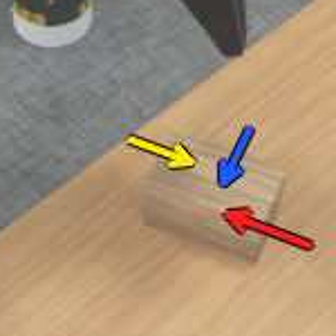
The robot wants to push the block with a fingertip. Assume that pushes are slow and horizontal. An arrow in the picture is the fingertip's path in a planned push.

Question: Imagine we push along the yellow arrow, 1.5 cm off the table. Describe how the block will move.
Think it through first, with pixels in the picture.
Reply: The push goes from [130, 139] to [191, 162].
In the picture, it goes mostly right.
The center of mass is at [214, 197].
The push's line passes above the center of mass.
Pushing right, above the center of mass, turns it clockwise.
Answer: It slides, and turns clockwise by about 10° (seen from above).
